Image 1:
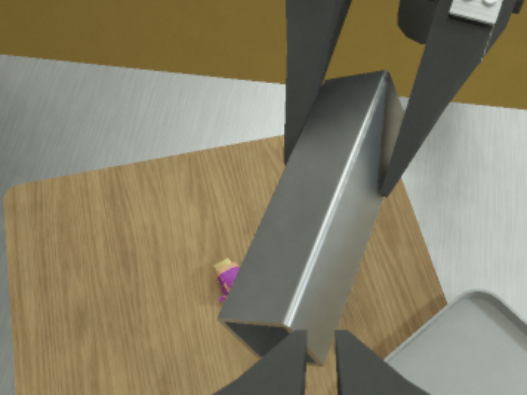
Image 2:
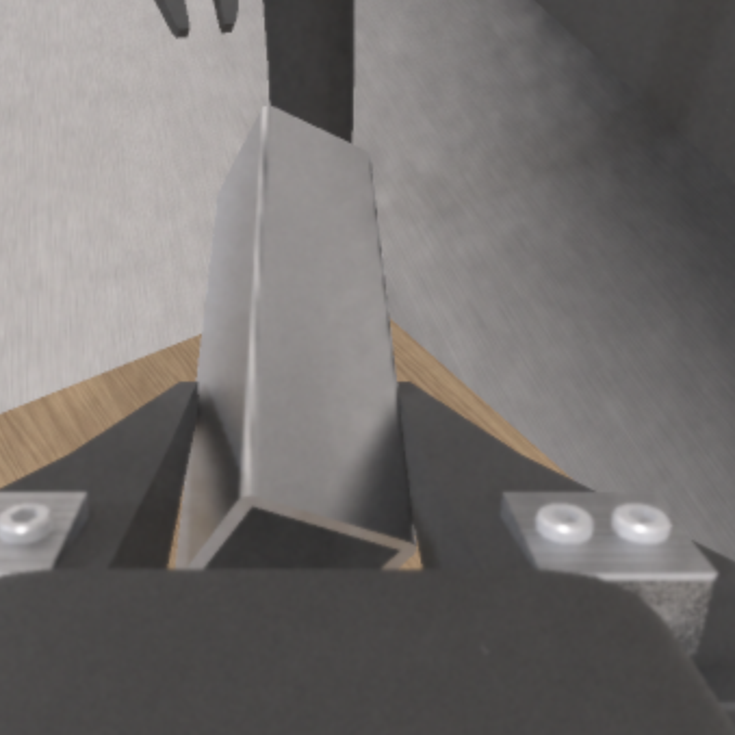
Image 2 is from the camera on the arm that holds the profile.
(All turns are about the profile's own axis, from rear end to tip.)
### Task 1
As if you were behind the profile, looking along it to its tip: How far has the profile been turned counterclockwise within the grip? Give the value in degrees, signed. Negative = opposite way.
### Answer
-27
